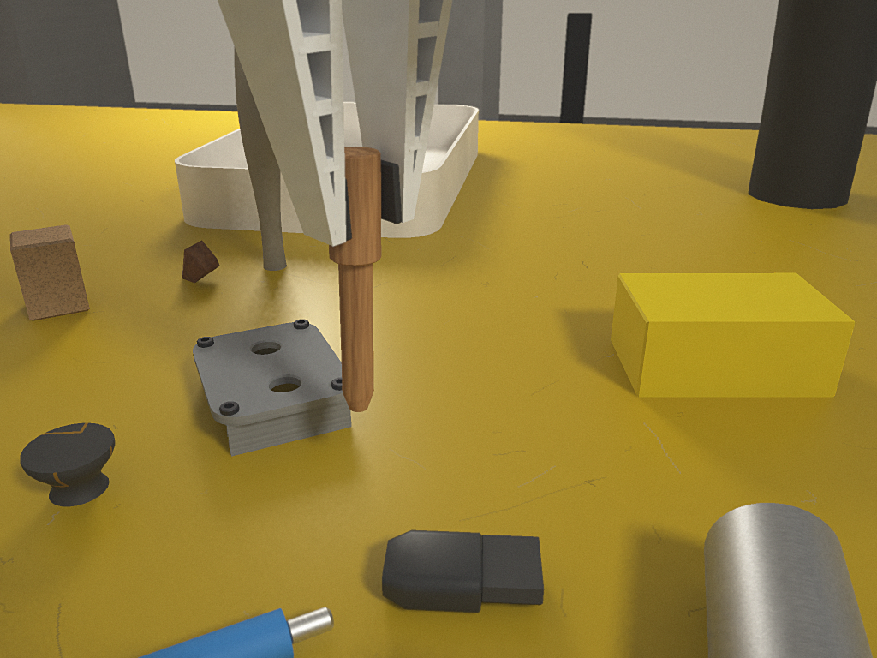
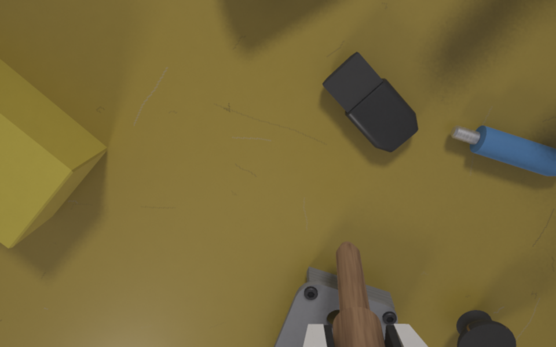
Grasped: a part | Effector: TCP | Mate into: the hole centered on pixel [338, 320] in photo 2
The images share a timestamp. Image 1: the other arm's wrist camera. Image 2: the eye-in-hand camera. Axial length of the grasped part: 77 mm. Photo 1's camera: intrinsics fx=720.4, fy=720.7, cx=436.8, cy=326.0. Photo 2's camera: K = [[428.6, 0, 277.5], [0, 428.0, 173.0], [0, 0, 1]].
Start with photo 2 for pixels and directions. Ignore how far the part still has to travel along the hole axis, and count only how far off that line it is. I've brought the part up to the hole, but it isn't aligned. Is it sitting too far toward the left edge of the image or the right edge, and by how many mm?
The right edge, 8 mm

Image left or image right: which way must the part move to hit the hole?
Image left

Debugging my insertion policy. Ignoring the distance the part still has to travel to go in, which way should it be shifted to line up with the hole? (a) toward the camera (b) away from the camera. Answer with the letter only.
b

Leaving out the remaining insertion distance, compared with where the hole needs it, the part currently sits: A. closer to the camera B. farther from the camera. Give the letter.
A

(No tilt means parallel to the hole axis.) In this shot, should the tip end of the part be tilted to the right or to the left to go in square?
It should be tilted to the left.
